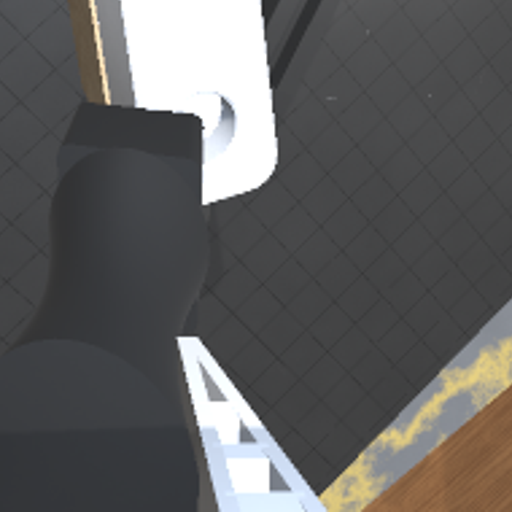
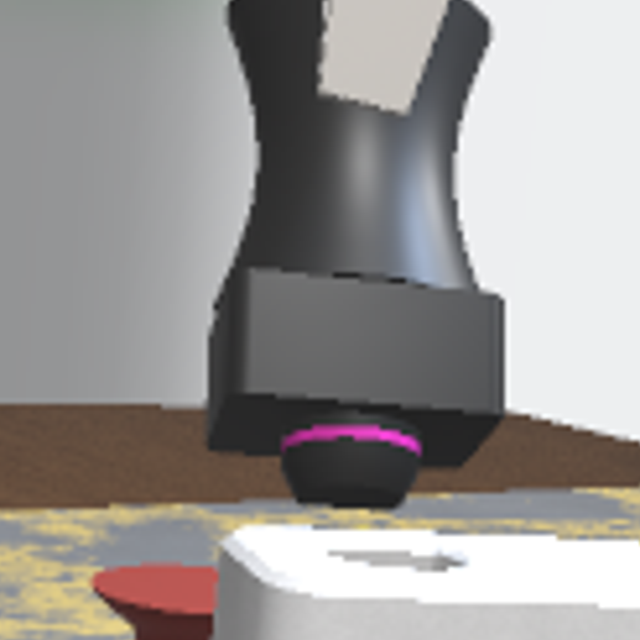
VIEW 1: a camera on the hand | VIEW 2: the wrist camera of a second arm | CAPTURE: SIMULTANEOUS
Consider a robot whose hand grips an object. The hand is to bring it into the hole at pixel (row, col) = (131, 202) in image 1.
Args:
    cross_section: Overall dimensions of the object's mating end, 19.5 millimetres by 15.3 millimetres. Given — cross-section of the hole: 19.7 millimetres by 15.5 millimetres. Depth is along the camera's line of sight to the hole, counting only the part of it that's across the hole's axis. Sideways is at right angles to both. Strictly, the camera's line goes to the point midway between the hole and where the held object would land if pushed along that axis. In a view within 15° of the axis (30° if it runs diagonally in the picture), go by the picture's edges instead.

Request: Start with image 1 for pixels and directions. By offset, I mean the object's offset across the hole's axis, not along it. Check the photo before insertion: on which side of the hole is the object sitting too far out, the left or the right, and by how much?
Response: The left, 16.5 mm

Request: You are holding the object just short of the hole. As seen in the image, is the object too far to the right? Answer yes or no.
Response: No

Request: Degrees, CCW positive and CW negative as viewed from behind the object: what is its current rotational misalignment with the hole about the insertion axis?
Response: -9°

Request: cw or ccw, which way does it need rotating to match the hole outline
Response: ccw

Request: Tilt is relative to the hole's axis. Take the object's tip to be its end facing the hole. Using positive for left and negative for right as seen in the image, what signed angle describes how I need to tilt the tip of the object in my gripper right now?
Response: 22°

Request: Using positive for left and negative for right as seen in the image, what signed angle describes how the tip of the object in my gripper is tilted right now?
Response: -22°
